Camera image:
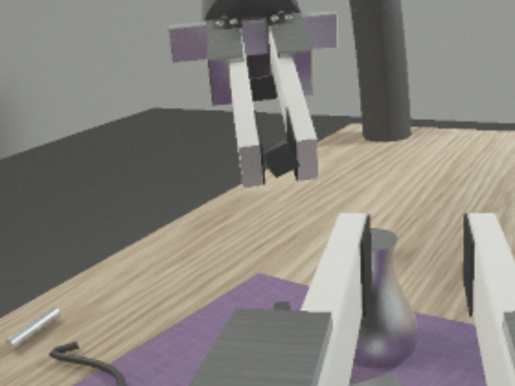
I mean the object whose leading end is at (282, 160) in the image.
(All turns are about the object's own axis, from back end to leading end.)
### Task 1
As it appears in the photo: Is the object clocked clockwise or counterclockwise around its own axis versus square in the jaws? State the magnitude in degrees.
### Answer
20 degrees counterclockwise
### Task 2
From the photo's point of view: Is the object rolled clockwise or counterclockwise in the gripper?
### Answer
Counterclockwise
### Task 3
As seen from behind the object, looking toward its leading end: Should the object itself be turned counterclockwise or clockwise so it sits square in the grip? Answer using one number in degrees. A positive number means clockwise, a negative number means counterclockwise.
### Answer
-20
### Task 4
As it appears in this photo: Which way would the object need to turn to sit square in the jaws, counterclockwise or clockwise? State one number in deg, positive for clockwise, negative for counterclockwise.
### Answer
+20
